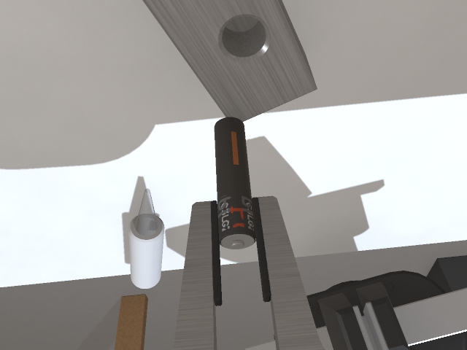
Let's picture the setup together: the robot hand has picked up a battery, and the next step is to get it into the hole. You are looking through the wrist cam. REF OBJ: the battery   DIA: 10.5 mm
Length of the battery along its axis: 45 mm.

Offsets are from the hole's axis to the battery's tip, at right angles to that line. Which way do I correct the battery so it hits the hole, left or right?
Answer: right

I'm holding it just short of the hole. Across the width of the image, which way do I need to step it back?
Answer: To the right.

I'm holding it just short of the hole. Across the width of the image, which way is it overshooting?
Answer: To the left.

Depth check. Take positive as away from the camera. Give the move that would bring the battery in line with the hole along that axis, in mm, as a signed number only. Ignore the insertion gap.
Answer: -31.1

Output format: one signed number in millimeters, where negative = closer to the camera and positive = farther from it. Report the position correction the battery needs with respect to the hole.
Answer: -31.1

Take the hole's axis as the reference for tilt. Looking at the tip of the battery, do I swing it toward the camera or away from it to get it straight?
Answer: Away

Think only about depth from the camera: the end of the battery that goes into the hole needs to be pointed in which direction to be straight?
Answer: Away from the camera
